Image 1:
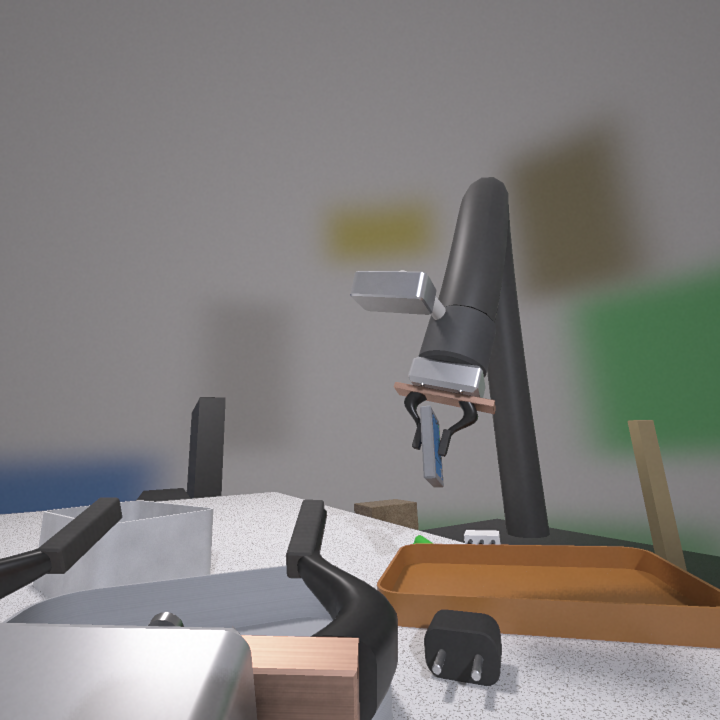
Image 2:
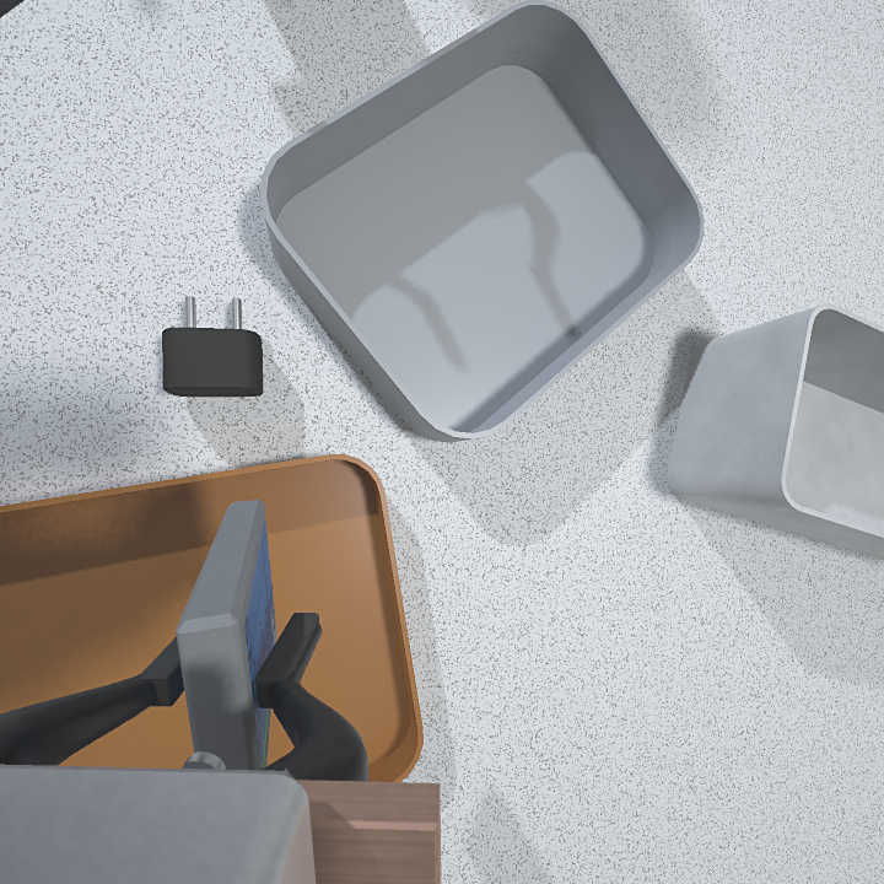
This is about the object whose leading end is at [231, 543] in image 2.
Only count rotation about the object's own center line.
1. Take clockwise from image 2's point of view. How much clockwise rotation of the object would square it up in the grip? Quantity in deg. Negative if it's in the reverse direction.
18
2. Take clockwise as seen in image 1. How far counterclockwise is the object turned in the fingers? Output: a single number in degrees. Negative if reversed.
18
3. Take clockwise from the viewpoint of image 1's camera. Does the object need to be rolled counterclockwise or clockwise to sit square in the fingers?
Clockwise
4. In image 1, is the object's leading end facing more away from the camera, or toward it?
Toward
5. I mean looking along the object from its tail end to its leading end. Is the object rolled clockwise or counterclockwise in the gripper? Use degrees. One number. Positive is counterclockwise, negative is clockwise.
-18
